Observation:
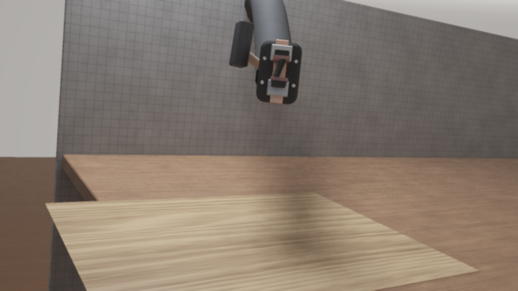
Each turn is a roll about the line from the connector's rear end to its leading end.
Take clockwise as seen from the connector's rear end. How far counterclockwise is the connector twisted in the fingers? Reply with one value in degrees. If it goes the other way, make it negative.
16.1
